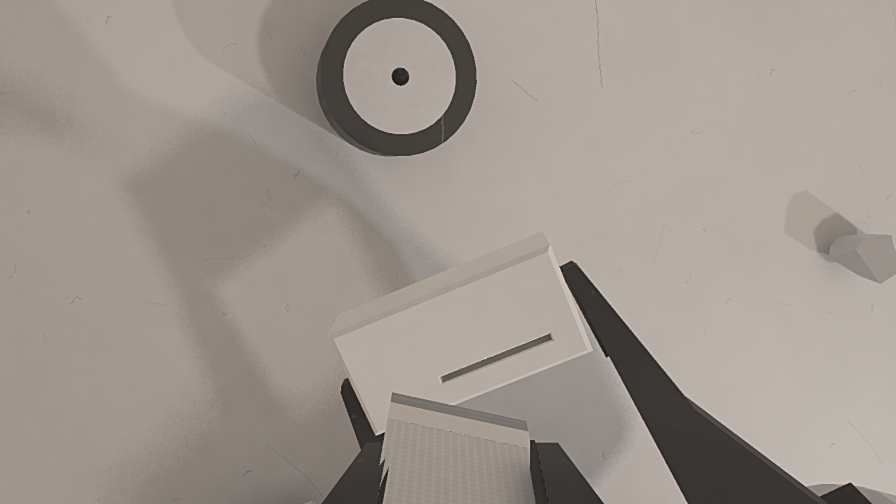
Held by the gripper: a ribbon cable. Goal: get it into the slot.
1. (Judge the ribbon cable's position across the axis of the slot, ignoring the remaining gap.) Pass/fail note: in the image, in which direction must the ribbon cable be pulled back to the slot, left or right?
Right
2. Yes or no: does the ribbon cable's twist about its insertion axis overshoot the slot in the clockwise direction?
Yes
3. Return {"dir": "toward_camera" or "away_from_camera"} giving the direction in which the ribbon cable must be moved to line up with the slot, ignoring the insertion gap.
{"dir": "away_from_camera"}
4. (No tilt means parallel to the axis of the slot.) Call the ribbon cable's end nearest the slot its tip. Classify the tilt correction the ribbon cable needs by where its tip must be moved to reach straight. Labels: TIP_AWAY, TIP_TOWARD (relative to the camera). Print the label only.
TIP_AWAY
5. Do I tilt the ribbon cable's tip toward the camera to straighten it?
No.
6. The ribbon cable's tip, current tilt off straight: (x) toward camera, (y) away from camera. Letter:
x
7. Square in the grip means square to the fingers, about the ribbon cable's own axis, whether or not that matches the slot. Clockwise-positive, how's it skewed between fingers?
+14°
